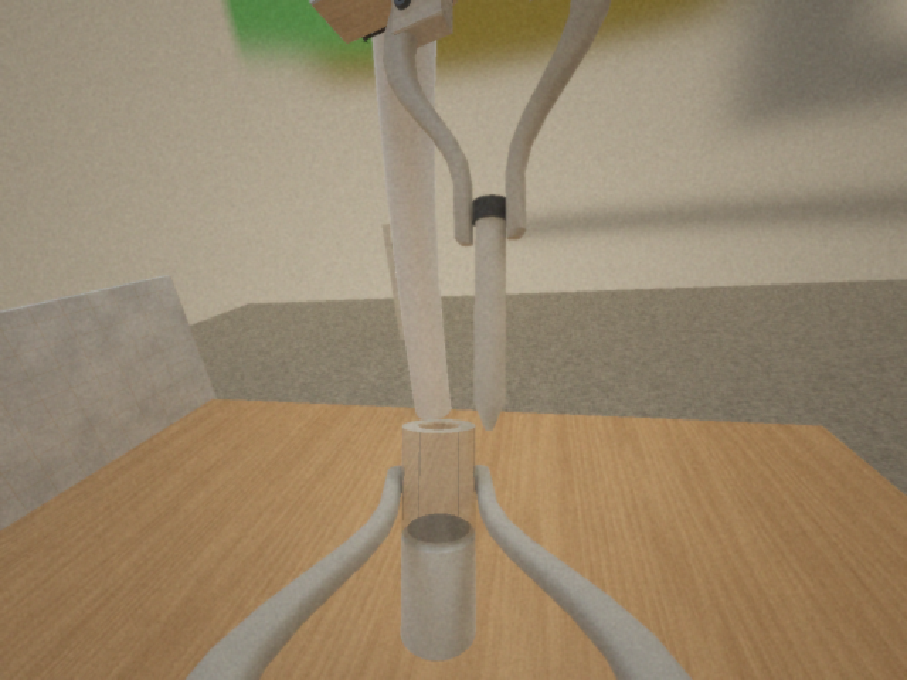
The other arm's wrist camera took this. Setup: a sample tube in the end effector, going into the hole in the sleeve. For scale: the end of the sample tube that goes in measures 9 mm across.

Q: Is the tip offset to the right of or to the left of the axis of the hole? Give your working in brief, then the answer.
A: Tip at [488, 430], hole at [439, 425]
Gap along the axis ≈ 0.2 mm
Pushed straight in, it lands at [488, 430]
Its miss has a component of 49.8 px right
Scale that way ≈ 3.43 px/mm
Offset = 49.8 / 3.43 = 14.5 mm
Answer: right
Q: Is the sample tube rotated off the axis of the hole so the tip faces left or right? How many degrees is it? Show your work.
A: Tip at [488, 430]
50 mm back along its center line: [490, 254]
If it were straight, that would be at [488, 254]
The difference has a component of 2.4 px right
At about 3.48 px/mm, that's 2.4 / 3.48 = 0.7 mm
Its rear end leans asin(0.7 / 50) = 1° that way, so its tip points left
Answer: left, 1°
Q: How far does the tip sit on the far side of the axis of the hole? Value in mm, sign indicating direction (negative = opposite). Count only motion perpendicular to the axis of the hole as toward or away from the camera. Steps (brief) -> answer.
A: Tip at [488, 430], hole at [439, 425]
Gap along the axis ≈ 0.2 mm
Pushed straight in, it lands at [488, 430]
Its miss has a component of 4.9 px to the near side
Scale that way ≈ 0.66 px/mm
Offset = 4.9 / 0.66 = 7.4 mm
Answer: -7.4
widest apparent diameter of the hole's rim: 39 px
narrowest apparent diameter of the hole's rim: 7 px
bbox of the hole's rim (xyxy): [419, 421, 458, 429]
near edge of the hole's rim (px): [437, 429]
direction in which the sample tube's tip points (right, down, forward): [-0.01, 1.00, -0.06]
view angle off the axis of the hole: 80°
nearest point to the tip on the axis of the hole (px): [439, 424]
